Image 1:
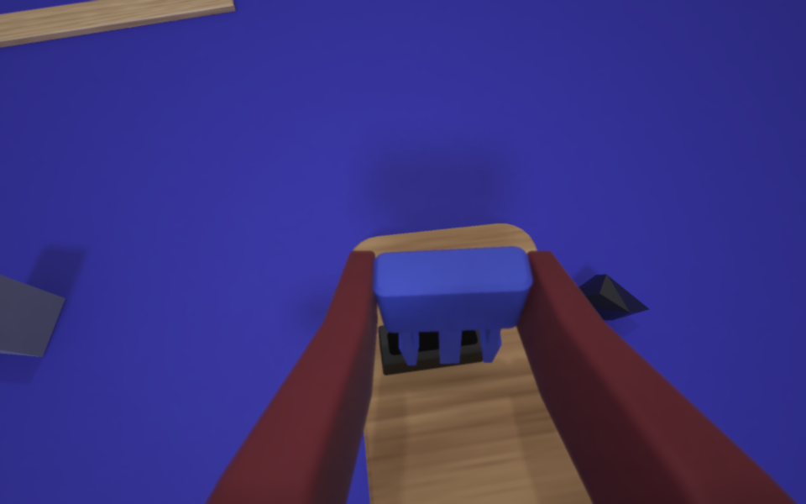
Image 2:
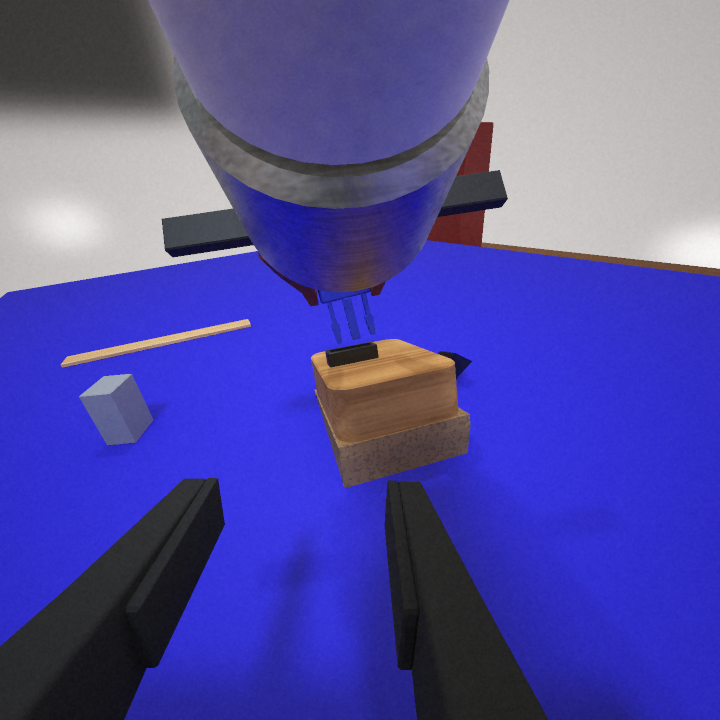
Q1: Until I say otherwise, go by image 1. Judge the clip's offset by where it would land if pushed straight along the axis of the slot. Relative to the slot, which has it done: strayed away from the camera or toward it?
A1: toward
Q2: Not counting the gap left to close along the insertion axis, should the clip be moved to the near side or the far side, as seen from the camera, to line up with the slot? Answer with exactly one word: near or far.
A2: far
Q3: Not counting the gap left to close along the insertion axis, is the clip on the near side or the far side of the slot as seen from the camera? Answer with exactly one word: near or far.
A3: near
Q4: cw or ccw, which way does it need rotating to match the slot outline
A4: ccw
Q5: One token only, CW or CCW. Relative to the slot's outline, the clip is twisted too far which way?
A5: CW
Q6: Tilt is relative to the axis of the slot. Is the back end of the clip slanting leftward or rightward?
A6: It slants leftward.
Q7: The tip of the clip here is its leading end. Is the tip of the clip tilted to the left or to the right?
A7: The tip is tilted to the right.
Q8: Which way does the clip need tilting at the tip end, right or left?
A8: Left
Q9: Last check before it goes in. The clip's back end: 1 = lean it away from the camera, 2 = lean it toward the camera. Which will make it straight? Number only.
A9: 1
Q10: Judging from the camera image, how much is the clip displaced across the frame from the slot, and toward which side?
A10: 5.3 mm toward the right
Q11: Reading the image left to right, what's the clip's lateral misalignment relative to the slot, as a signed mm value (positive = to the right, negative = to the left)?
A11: +5.3 mm
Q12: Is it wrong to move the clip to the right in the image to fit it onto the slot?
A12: Yes
